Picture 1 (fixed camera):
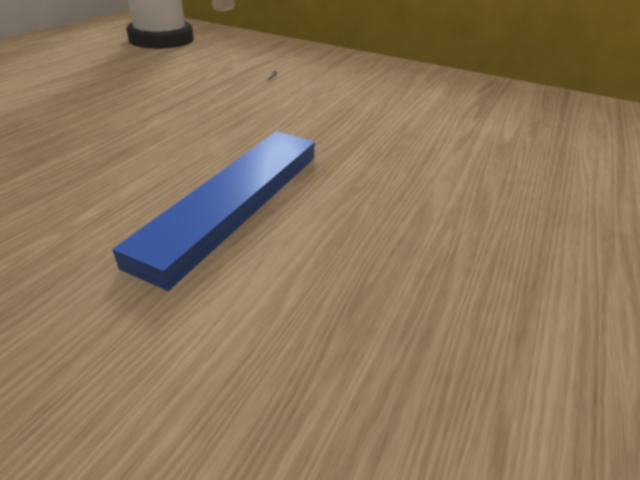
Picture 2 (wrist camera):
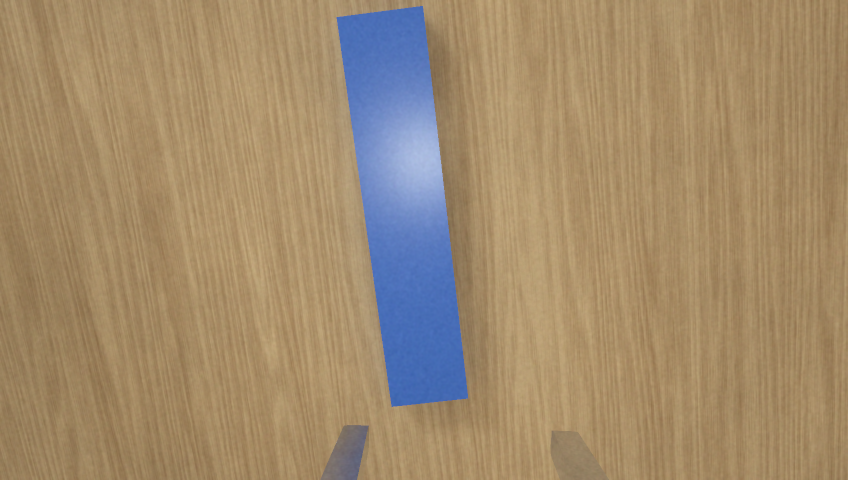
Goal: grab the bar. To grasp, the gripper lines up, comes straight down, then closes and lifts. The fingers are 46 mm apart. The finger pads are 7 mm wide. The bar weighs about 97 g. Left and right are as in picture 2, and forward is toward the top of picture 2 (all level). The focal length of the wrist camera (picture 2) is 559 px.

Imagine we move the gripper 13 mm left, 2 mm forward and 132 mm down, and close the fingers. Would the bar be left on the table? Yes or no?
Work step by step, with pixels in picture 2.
Open fingertips: (369, 289) and (464, 292)
Their height above the table: 7 mm
Way in: clear.
The fingers overlap it by 9 mm from their tips.
Width at the pads: 38 mm
Once gripped, the pads press on it about 10° from head-on.
Weight: about 97 g
Center of mass: (406, 216), 36 mm horizontally from the middle of where it's gripped
The pads can hold that.
Answer: No
